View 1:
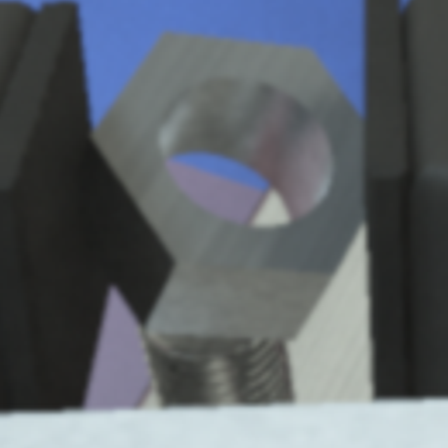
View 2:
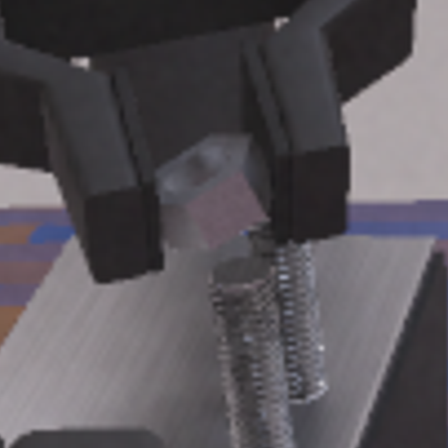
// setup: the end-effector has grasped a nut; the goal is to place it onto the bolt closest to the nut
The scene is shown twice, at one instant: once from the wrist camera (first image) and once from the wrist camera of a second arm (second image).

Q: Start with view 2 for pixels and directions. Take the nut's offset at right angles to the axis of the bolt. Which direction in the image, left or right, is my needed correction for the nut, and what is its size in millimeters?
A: Right, 1.3 mm

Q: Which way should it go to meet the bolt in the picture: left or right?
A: Right

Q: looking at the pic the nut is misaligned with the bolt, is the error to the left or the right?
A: to the left

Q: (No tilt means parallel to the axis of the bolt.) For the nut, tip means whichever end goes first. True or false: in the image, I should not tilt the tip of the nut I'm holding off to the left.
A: False
